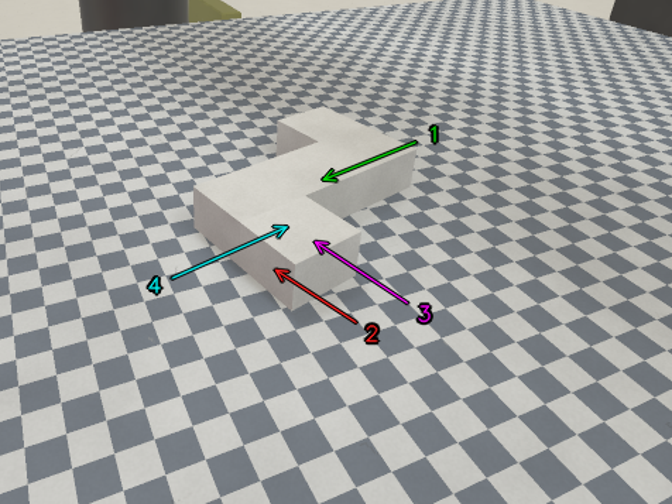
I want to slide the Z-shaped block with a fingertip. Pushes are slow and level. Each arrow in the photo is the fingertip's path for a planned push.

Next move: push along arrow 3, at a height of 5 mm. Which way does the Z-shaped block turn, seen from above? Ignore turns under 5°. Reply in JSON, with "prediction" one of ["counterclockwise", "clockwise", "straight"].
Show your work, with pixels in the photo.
The push goes from [407, 303] to [315, 241].
In the photo, it goes mostly left.
The center of mass is at [310, 186]. Projected to the push's height, it's at [310, 193].
The push's line passes below the center of mass.
Pushing left, below the center of mass, turns it clockwise.
Answer: {"prediction": "clockwise"}
